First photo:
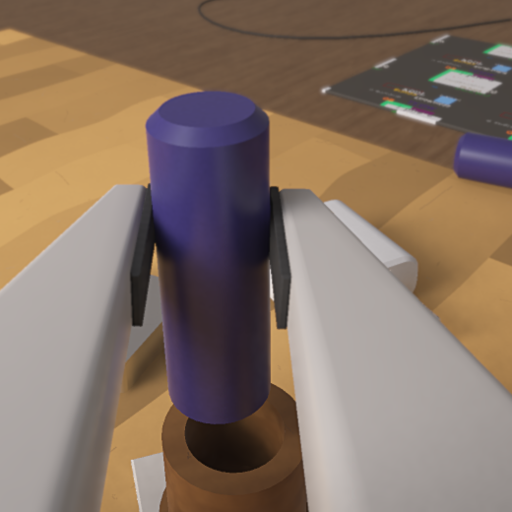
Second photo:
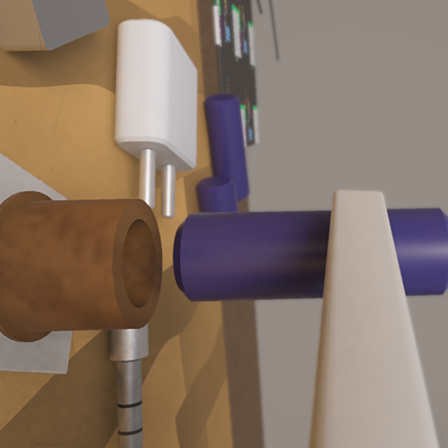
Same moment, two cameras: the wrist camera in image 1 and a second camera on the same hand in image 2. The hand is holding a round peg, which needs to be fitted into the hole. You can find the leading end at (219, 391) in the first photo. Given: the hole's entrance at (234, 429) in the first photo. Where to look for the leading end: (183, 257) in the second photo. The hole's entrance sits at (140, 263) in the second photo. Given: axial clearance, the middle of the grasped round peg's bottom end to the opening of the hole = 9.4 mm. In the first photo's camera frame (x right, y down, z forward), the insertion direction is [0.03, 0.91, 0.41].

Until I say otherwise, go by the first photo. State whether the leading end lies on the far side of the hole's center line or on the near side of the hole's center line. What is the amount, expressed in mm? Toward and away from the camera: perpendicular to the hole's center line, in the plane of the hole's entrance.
Near side, 0.2 mm
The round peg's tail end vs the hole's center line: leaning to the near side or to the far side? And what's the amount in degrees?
0°
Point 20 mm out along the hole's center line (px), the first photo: (231, 342)
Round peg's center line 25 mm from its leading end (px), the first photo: (214, 273)
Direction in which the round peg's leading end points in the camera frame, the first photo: [0.03, 0.91, 0.41]
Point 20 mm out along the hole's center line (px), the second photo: (238, 260)
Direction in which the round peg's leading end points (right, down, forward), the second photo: [-1.00, 0.02, -0.02]
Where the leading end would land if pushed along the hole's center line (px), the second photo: (136, 258)
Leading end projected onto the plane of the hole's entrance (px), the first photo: (221, 430)
